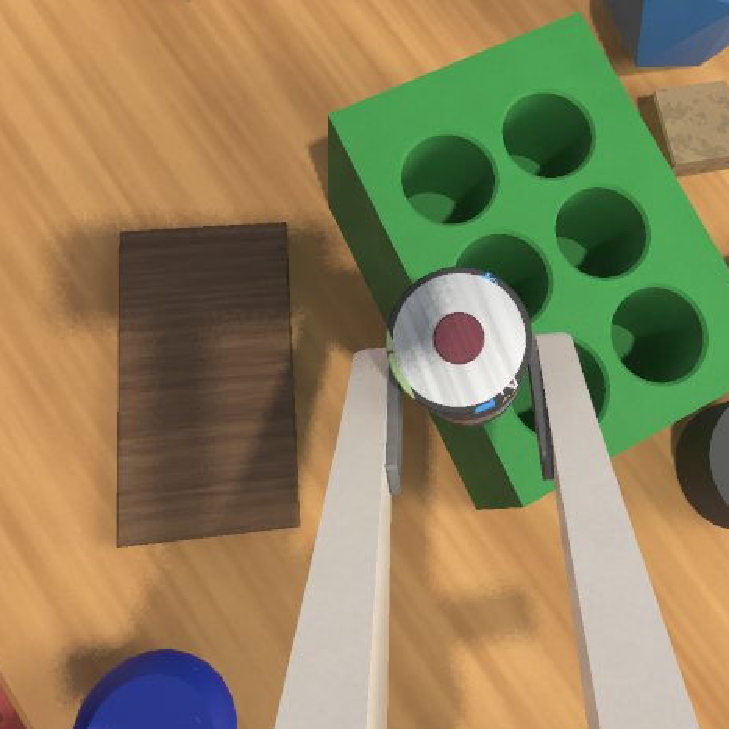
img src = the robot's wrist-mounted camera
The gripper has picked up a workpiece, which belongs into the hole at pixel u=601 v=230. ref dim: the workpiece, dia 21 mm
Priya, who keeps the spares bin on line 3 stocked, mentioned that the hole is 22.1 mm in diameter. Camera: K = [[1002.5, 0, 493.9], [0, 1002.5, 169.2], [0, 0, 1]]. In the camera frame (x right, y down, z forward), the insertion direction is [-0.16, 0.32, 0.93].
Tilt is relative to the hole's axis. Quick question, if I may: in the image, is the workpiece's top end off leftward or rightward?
It is off 9° leftward.
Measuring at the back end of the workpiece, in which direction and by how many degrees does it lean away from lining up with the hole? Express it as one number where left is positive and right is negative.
+9°
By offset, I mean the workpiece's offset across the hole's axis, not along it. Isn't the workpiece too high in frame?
No
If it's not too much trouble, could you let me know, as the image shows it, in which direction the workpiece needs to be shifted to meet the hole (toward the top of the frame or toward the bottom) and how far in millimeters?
Toward the top of the frame, 35.6 mm
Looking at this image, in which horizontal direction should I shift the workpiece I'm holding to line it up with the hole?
To the right.
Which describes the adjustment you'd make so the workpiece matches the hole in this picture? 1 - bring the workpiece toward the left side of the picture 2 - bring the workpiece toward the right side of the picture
2
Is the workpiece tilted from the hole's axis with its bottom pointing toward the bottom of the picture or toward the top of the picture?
Up
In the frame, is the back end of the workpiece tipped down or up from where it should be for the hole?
down
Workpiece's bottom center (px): (469, 375)
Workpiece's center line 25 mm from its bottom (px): (466, 365)
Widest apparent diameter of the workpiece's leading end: 102 px
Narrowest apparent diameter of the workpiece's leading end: 99 px
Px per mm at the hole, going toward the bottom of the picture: 4.1
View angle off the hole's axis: 22°
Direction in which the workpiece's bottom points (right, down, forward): [0.00, 0.27, 0.96]
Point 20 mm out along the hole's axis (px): (625, 206)
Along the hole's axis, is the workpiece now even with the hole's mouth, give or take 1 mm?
No
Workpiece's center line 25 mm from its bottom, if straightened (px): (487, 357)
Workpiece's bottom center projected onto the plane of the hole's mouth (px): (463, 381)
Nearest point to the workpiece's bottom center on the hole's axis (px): (613, 219)
